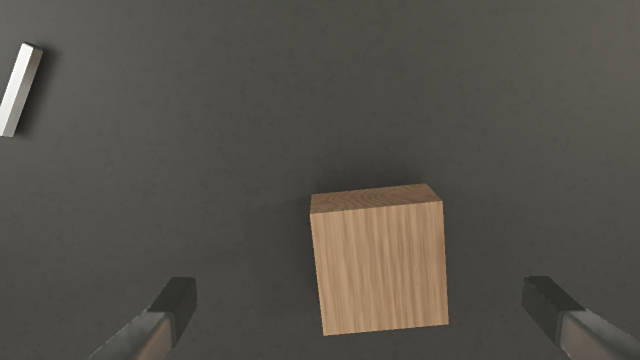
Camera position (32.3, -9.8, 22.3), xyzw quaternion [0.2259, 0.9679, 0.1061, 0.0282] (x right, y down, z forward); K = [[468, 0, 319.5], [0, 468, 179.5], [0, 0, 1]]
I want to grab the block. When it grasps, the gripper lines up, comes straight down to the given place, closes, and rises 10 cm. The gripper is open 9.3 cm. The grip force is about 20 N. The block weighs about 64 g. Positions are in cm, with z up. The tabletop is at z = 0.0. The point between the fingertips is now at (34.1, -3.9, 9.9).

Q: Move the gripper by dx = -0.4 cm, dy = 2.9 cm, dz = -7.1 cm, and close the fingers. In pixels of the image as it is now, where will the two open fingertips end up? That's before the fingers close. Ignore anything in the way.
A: (278, 271) and (486, 270)

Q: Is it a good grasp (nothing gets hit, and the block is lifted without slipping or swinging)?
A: Yes.
